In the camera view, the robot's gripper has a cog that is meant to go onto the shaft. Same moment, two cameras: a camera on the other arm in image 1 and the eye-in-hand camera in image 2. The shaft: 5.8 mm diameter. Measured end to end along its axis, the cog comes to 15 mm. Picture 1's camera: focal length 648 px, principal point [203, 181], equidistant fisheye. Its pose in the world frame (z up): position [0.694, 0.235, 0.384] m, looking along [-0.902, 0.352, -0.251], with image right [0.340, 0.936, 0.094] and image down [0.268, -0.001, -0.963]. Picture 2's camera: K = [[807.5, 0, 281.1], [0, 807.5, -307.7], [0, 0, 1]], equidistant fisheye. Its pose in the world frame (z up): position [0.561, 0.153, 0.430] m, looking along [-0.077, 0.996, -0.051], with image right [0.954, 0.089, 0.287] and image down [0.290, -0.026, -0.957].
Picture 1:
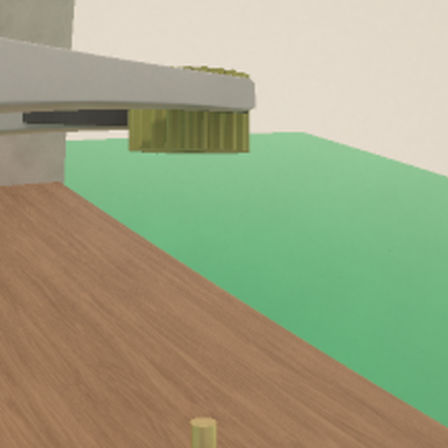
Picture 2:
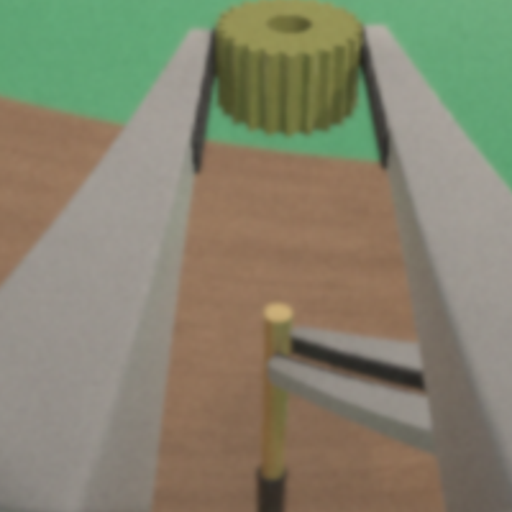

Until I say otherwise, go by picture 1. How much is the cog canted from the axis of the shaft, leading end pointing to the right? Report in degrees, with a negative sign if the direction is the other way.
0

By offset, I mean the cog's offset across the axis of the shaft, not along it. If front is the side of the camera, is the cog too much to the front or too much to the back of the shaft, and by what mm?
Too much to the front, 2 mm.

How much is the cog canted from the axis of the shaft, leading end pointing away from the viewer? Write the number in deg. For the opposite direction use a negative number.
0
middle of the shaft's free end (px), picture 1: [203, 422]
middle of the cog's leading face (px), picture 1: [189, 151]
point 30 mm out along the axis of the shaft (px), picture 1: [203, 287]
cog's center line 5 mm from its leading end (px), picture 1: [189, 126]
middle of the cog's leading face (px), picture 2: [286, 100]
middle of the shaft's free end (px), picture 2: [278, 312]
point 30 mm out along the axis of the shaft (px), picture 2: [281, 210]
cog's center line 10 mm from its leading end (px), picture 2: [288, 51]
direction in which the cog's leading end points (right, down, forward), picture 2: [-0.03, 1.00, 0.02]
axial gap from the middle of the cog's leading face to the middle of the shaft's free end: 58 mm
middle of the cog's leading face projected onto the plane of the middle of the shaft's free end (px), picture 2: [278, 323]
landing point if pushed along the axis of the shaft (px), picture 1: [189, 424]
